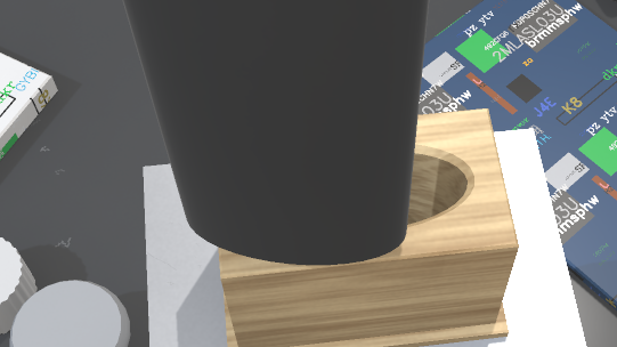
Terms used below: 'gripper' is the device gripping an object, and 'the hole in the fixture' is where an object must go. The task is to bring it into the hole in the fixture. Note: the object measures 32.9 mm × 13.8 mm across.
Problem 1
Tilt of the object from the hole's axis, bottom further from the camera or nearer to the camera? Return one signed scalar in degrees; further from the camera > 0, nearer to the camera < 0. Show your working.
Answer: If it were straight, the object would be seen about 30° from end-on
It's seen about 30° from end-on
Its tail end leans 30 - 30 = 0°
Answer: 0

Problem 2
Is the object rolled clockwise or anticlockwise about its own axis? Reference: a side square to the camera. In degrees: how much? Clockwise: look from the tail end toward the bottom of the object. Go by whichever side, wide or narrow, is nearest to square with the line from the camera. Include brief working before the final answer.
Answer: Across its bottom, its midline runs from [198, 218] to [395, 236]
Square to the camera, that would run from [197, 236] to [394, 217]
So it's rolled about 12° clockwise
Answer: Clockwise, 12 deg

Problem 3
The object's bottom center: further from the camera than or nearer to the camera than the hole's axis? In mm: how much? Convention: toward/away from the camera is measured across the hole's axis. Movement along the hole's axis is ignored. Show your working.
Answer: Bottom at [296, 227], hole at [360, 188]
Gap along the axis ≈ 1.2 mm
Pushed straight in, it lands at [297, 231]
Its miss has a component of 40.9 px nearer to the camera
Scale that way ≈ 5.64 px/mm
Offset = 40.9 / 5.64 = 7.3 mm
Answer: Nearer, 7.3 mm

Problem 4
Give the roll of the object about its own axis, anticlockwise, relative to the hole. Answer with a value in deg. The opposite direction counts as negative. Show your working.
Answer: Across its bottom, its midline runs from [198, 218] to [395, 236]
Matched to the hole, that would run from [197, 237] to [394, 217]
So it's rolled about 13° clockwise
Answer: -13

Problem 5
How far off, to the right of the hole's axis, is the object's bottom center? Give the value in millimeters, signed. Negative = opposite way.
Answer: -10.0
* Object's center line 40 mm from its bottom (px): [279, 50]
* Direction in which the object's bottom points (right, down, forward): [-0.02, 0.44, 0.90]
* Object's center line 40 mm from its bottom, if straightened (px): [279, 50]
